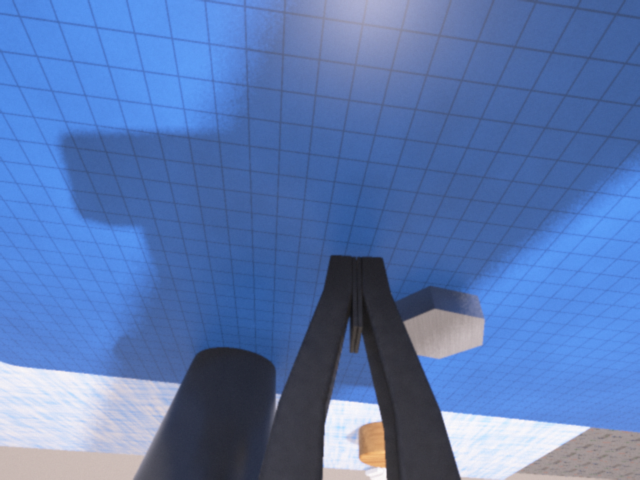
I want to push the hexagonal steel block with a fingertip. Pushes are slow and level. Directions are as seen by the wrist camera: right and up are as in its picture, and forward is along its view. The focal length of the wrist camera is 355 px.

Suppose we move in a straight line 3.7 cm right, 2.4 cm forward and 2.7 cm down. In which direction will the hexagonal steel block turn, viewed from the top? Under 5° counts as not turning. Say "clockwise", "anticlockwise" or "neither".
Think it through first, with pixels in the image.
The push goes from (355, 270) to (424, 320).
In the image, it goes mostly right.
The center of mass is at (435, 324).
The push's line passes through the center of mass.
Pushing right, through the center of mass, slides it with almost no turn.
Answer: neither

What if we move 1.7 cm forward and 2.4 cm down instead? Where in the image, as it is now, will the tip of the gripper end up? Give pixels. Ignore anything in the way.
(351, 317)

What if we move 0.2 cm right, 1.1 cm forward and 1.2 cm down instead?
(357, 295)

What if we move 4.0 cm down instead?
(355, 364)
